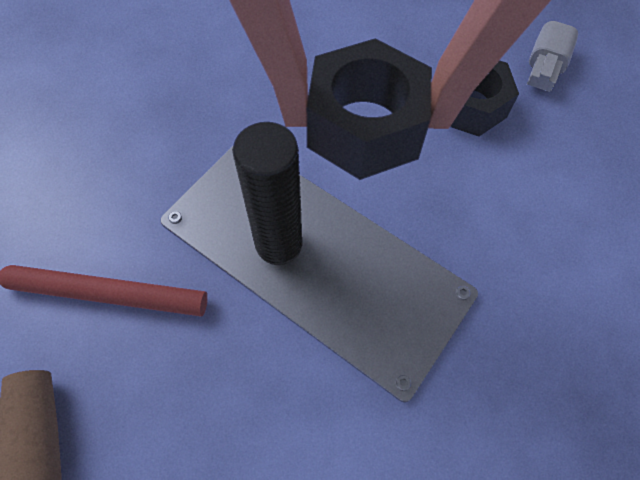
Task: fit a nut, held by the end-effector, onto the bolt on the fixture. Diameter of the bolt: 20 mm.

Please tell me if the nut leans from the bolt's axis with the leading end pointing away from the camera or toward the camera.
Toward
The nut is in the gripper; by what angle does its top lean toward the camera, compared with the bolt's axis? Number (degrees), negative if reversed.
-2.1
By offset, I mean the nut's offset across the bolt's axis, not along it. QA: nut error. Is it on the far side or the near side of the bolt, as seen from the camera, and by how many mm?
Far side, 4 mm
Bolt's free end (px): (265, 146)
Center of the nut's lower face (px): (364, 128)
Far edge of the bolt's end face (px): (266, 121)
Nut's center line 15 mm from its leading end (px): (370, 92)
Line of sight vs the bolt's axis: 36.4°
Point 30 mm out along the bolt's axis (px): (254, 73)
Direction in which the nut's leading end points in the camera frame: [-0.02, 0.47, 0.88]
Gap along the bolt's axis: 4 mm
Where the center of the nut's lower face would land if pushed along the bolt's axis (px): (363, 136)
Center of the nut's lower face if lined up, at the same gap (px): (264, 138)
